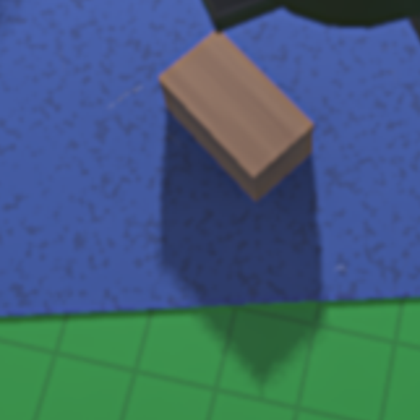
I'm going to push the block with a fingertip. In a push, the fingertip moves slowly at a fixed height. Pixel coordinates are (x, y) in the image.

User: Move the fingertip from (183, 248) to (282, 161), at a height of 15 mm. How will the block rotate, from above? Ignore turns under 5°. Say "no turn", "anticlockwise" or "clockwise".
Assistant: anticlockwise
